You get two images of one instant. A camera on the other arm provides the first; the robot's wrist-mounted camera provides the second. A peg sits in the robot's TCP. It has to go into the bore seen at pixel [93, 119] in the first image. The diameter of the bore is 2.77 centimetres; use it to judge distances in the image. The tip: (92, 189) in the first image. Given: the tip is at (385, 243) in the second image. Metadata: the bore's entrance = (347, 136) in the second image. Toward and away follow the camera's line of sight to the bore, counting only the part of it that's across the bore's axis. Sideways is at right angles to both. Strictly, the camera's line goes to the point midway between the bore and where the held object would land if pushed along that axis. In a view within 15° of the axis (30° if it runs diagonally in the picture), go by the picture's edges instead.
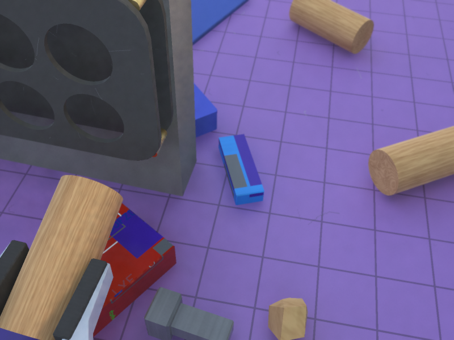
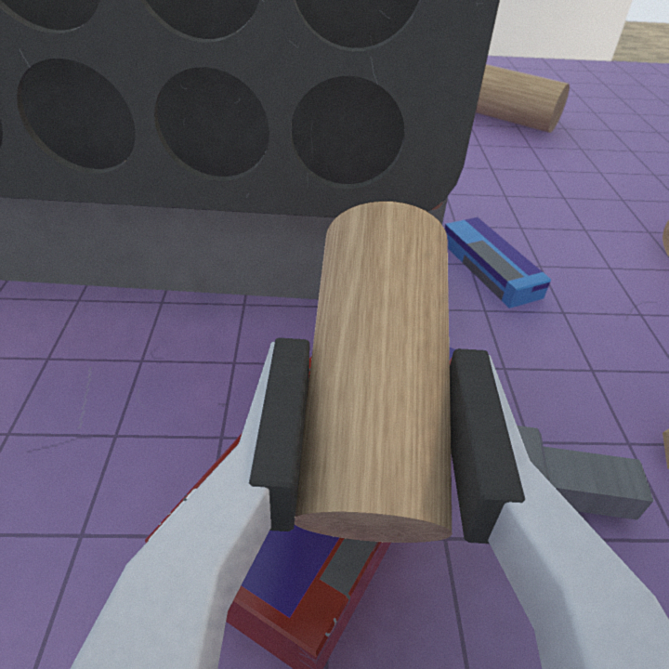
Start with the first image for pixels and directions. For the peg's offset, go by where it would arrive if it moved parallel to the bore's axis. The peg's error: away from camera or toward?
Away from the camera.
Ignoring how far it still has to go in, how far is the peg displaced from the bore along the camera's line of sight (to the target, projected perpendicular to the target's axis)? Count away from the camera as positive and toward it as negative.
+5.1 mm
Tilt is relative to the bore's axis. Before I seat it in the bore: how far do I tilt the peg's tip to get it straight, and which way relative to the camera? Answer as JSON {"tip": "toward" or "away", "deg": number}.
{"tip": "away", "deg": 17}
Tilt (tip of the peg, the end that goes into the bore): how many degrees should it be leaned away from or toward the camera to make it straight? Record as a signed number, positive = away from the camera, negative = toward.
17°
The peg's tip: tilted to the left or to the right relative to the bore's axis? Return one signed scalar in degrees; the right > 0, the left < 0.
-7
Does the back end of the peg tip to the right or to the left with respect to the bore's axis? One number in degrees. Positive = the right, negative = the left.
7
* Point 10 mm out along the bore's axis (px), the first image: (84, 134)
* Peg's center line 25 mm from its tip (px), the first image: (68, 246)
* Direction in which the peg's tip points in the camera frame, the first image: [0.26, -0.89, 0.38]
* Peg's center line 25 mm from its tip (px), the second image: (380, 344)
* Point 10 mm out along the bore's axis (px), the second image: (346, 154)
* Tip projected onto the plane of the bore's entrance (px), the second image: (382, 182)
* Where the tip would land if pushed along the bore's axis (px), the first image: (118, 142)
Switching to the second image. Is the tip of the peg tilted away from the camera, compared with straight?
No
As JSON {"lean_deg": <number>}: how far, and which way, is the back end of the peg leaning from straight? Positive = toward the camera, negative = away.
{"lean_deg": -18}
